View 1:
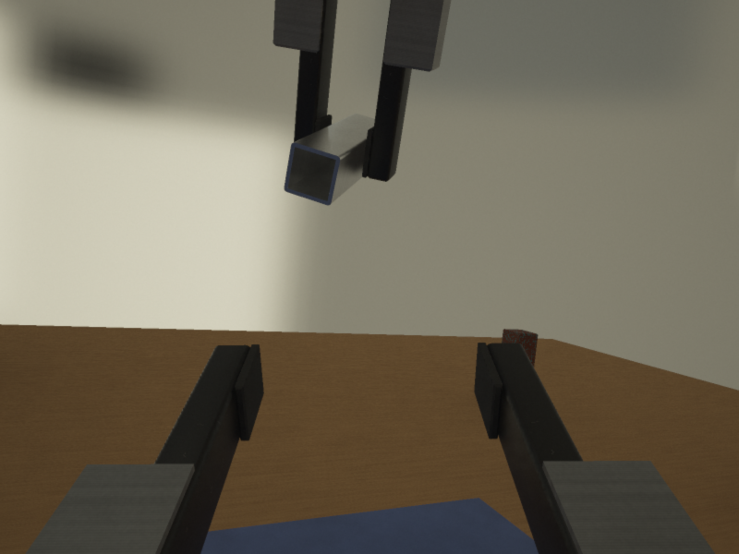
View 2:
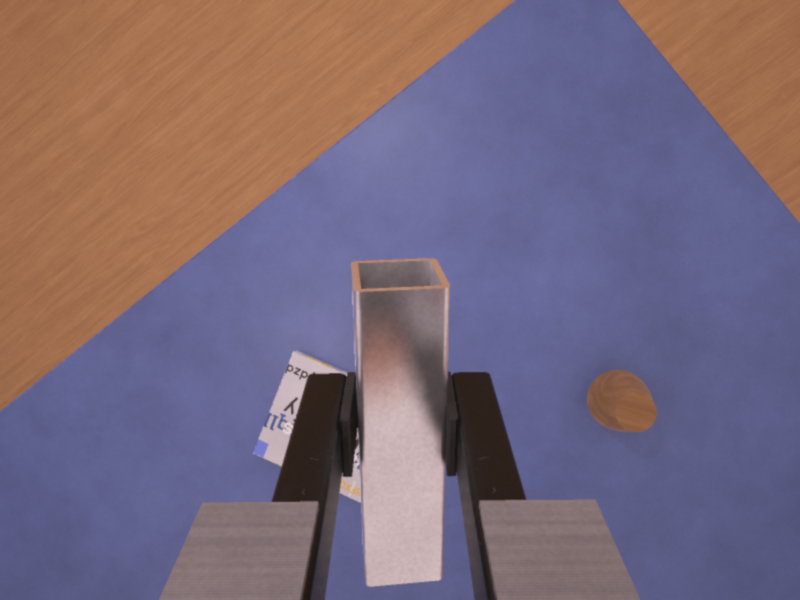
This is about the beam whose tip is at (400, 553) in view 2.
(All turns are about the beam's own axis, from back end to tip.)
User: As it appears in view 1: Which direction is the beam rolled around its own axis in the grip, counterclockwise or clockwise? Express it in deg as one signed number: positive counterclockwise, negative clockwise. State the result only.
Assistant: -6
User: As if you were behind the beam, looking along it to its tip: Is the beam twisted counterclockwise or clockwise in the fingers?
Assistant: counterclockwise
